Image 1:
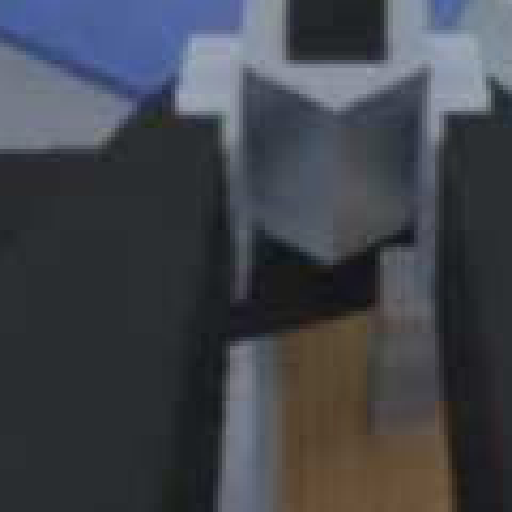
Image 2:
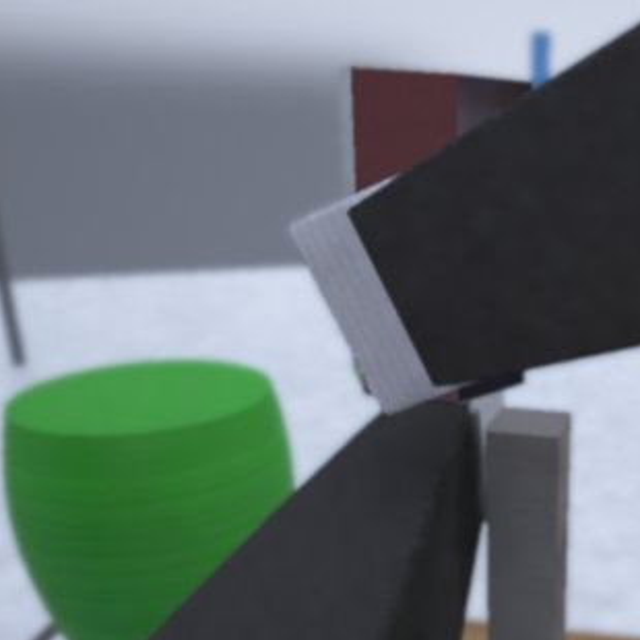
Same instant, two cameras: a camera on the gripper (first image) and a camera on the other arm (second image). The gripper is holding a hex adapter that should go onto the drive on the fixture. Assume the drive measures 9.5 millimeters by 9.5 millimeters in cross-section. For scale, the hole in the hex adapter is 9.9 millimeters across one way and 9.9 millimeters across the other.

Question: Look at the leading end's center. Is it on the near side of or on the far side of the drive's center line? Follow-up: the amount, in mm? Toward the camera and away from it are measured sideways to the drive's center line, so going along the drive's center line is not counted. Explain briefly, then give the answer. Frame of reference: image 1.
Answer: Image 1: leading end at (330, 188), drive at (420, 282)
Image 2: leading end at (437, 377), drive at (529, 421)
Let g be the gap along the axis, d the offset away from image 1's camera, and s the offset to the right in image 1
s ≈ -11.4 mm
In image 1 it looks 9.4 mm out along the axis: 0.44 g + 0.89 d + 0.08 s = 9.4
In image 2 it looks 4.9 mm out along the axis: 0.94 g + 0.11 d + 0.33 s = 4.9
Solving: g = 8.3 mm, d = 7.5 mm
So: Far side, 7.5 mm
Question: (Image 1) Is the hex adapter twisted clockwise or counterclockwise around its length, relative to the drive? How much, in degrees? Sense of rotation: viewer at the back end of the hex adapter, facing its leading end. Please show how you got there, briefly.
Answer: Across its leading end, its midline runs from (256, 187) to (405, 188)
Matched to the drive, that would run from (256, 188) to (405, 188)
So it's rolled about 0°
So: 0°
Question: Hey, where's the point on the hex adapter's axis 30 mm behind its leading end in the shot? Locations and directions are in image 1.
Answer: (335, 34)
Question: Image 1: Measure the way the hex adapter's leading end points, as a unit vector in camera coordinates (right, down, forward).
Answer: [-0.02, 0.52, 0.85]
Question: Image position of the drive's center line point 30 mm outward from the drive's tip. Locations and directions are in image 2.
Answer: (531, 179)
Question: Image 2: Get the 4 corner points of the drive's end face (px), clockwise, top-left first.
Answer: (502, 405), (572, 411), (559, 437), (483, 430)
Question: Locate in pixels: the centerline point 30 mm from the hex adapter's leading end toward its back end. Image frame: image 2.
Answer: (435, 97)
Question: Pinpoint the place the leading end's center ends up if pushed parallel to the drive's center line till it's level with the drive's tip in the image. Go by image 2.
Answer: (439, 446)
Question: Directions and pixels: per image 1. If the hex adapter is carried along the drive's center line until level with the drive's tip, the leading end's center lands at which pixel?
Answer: (331, 222)
